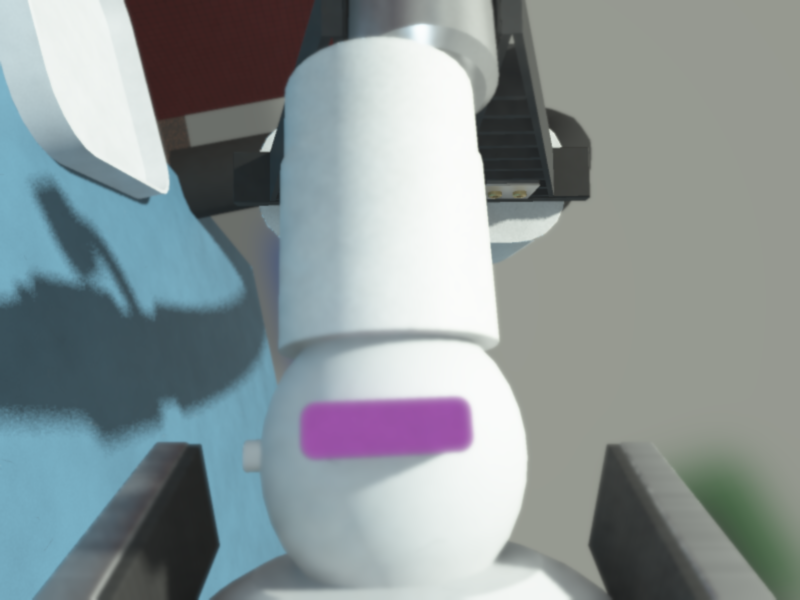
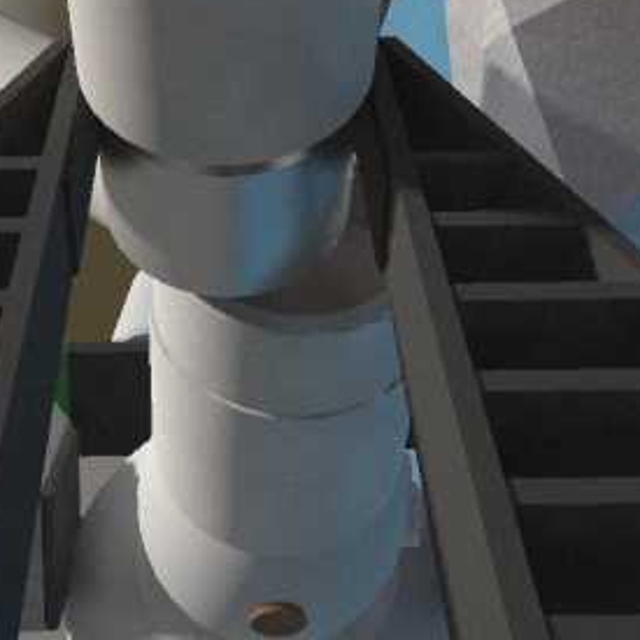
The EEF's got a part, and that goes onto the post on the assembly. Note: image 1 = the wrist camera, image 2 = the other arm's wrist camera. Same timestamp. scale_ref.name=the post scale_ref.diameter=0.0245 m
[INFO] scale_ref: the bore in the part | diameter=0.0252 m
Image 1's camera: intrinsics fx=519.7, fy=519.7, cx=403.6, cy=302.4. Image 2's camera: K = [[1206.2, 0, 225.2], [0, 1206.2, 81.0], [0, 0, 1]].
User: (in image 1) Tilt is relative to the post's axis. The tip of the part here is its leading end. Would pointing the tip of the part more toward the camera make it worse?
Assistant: Yes

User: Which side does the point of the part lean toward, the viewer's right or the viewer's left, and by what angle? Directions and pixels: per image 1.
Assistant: The viewer's left, 2°

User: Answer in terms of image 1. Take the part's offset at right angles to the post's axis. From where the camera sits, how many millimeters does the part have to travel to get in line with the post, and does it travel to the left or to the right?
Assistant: 7.1 mm, to the right
